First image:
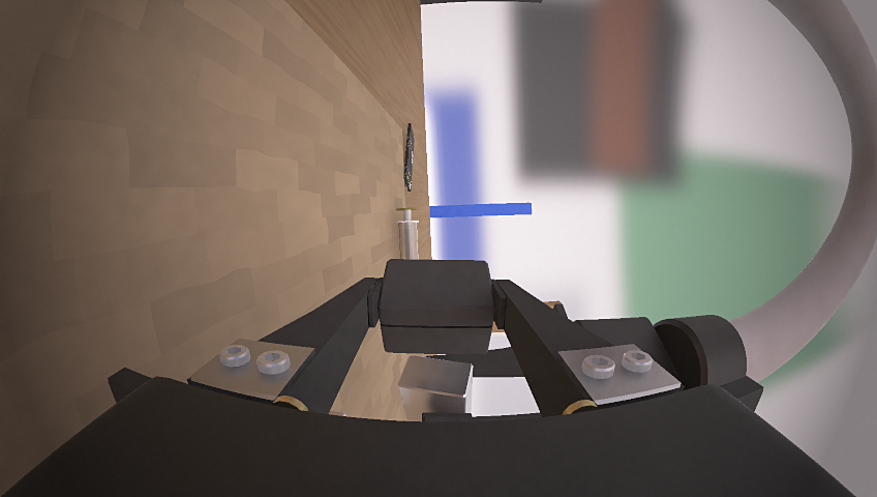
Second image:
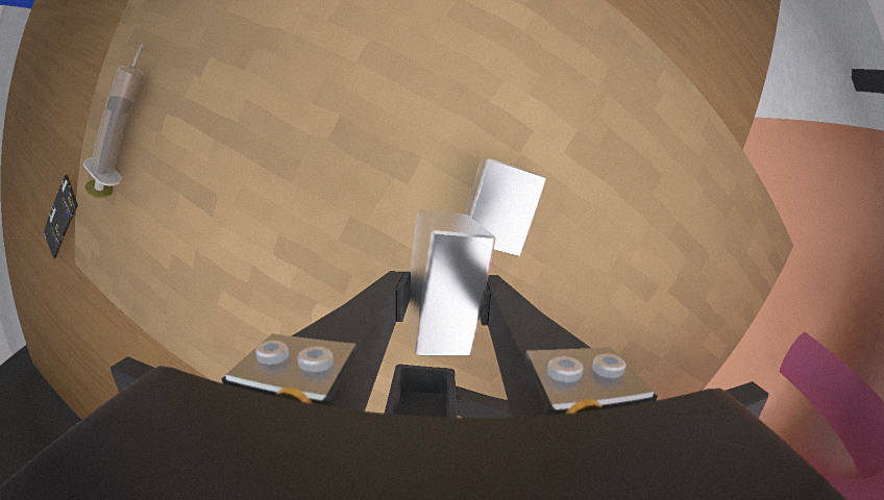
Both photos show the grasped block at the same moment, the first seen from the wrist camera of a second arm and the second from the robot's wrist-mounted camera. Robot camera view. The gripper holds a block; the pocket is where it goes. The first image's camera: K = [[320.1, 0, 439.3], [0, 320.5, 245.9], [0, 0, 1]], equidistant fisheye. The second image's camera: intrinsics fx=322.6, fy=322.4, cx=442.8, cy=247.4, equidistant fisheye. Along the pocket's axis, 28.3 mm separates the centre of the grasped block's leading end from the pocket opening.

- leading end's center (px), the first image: (435, 374)
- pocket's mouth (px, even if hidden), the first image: (436, 327)
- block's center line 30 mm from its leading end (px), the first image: (439, 408)
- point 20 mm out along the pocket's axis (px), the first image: (436, 358)
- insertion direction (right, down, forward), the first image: [0.02, -0.84, -0.54]
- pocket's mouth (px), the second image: (422, 391)
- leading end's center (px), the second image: (435, 331)
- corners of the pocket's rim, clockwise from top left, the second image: (401, 367), (448, 371), (449, 419), (391, 414)
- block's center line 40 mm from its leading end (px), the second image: (452, 225)
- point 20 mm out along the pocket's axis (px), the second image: (425, 350)
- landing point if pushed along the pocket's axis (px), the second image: (430, 391)
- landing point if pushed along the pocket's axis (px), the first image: (436, 333)
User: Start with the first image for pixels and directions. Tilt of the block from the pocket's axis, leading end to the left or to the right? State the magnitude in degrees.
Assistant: left, 4°
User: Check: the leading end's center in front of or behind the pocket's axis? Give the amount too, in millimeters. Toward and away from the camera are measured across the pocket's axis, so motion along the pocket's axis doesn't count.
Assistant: in front, 3 mm
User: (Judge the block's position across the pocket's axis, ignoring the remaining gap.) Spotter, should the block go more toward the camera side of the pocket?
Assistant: No
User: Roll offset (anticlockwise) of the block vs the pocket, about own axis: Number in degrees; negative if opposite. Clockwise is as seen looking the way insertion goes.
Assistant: 13
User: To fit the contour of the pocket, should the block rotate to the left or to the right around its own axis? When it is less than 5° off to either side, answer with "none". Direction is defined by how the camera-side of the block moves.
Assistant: right
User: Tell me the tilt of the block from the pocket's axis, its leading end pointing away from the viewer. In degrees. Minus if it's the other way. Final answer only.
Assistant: 4
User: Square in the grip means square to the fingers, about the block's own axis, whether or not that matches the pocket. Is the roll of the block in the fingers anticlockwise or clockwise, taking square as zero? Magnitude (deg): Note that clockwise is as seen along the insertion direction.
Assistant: anticlockwise, 13°
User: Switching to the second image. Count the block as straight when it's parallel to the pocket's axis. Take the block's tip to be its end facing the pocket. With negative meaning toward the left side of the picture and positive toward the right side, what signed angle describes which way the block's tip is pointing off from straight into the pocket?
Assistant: -4°
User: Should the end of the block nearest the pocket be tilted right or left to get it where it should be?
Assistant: right
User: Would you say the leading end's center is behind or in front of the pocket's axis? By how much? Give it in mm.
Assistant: 0 mm
